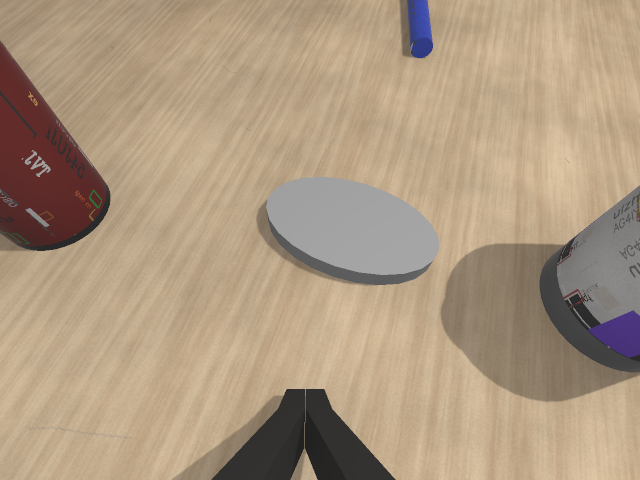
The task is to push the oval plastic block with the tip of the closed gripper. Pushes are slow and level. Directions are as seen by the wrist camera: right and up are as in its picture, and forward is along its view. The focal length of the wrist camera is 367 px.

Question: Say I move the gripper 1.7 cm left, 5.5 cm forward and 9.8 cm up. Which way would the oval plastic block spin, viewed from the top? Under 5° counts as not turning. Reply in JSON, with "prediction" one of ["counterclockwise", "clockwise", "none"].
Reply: {"prediction": "clockwise"}
